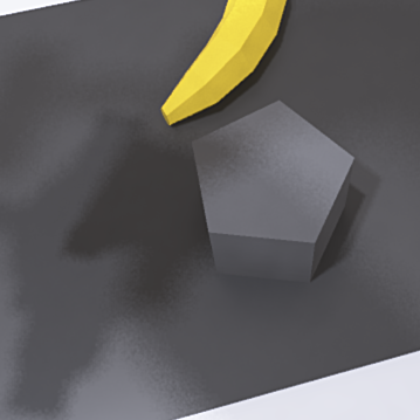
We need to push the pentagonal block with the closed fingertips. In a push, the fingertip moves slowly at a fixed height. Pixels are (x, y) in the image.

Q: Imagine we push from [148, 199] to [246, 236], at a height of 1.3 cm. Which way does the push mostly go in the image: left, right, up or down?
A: right

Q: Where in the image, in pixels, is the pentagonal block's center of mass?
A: [270, 198]

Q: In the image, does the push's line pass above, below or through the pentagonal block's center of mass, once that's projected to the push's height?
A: Below it

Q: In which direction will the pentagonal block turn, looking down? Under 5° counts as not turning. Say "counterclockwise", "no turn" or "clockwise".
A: counterclockwise
